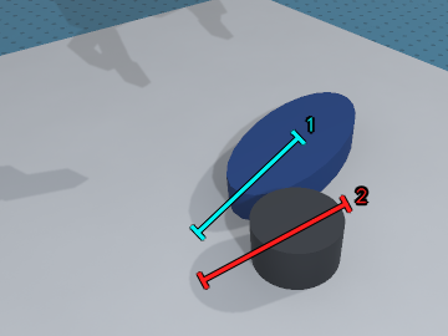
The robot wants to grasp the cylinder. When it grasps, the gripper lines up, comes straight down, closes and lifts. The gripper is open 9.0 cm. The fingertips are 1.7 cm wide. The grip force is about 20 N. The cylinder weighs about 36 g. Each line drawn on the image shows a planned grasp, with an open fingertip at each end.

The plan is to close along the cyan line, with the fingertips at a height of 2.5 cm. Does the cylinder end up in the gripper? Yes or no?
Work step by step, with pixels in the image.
Open fingertips: [197, 232] and [298, 137]
Way in: clear.
Between the pads: nothing. They close 0.3 cm to the side of it.
Answer: No
